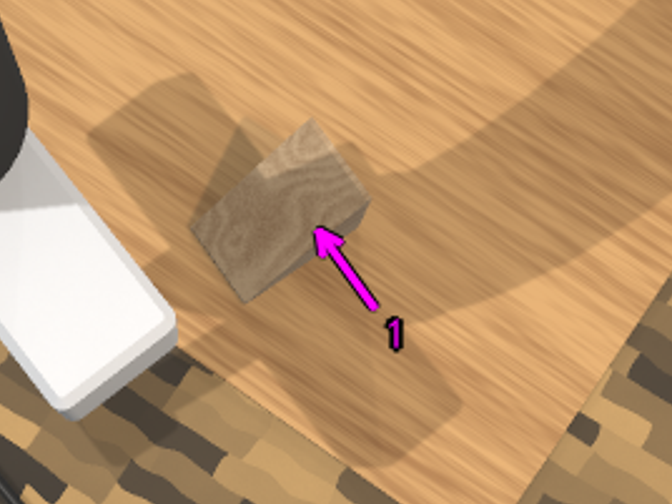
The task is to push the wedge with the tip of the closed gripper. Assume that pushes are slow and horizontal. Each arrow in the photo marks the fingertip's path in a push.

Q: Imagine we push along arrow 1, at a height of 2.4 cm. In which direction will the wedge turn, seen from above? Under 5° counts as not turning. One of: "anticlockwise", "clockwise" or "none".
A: none
